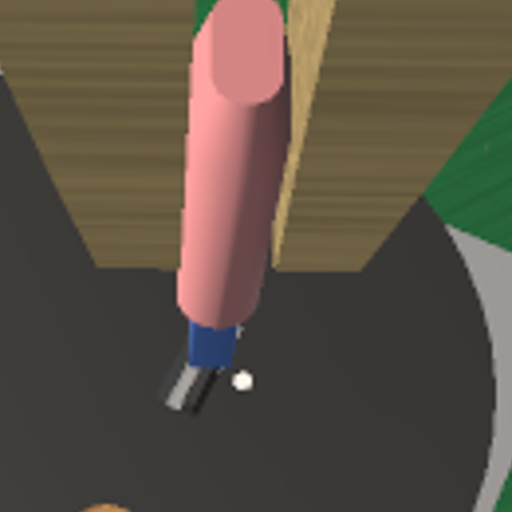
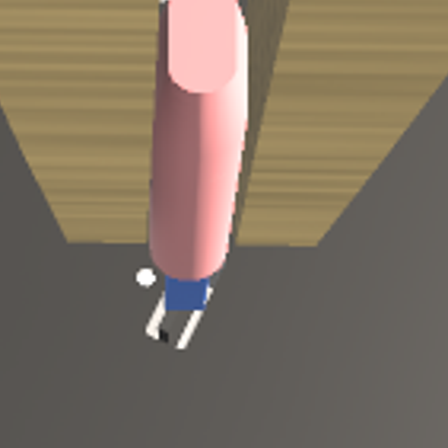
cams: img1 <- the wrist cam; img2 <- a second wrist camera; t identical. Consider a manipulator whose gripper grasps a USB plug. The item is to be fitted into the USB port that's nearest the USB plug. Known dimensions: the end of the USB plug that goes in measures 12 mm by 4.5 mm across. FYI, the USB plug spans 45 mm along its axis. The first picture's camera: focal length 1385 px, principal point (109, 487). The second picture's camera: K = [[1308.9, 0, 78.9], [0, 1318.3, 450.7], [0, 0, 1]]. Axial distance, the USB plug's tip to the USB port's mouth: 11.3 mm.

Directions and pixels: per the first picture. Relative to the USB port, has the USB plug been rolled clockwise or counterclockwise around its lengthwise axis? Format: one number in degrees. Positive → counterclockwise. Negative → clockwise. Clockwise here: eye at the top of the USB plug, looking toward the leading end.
24
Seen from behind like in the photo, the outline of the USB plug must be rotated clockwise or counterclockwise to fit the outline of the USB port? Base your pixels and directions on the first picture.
clockwise
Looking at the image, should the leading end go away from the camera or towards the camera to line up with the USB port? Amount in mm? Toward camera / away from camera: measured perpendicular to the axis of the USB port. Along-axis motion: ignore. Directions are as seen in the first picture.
0.0 mm
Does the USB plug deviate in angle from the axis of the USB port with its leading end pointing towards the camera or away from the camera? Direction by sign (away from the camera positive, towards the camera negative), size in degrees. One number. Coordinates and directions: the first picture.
1
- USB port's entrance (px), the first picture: (199, 362)
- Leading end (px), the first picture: (210, 316)
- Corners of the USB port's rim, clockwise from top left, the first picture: (202, 308), (243, 327), (196, 418), (154, 398)
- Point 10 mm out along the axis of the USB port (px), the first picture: (208, 322)
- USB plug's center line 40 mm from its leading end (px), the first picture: (241, 89)
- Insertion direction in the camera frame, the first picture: [-0.04, 0.34, 0.94]
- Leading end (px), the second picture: (184, 260)
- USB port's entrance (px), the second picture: (186, 296)
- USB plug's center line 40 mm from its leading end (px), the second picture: (199, 71)
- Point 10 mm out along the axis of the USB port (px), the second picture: (185, 264)
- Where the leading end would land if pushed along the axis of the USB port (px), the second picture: (185, 296)
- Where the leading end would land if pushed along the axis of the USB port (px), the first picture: (199, 362)
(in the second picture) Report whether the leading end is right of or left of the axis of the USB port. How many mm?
0.0 mm
